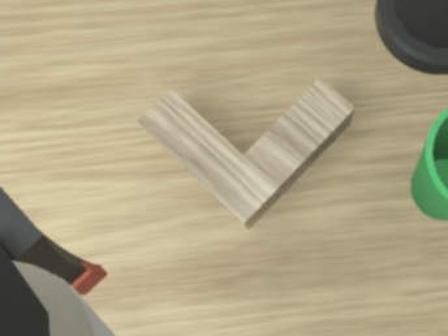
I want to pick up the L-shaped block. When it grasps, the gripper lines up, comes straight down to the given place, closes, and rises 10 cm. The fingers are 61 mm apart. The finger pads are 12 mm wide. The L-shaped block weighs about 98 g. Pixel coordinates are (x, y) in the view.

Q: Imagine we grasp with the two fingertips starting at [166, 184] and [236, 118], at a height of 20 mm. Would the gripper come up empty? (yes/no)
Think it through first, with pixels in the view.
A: Way in: clear.
The fingers overlap it by 14 mm from their tips.
Width at the pads: 29 mm
Once gripped, the pads press on it head-on.
Weight: about 98 g
Center of mass: [248, 151], 29 mm horizontally from the middle of where it's gripped
The pads can hold that.
Answer: no
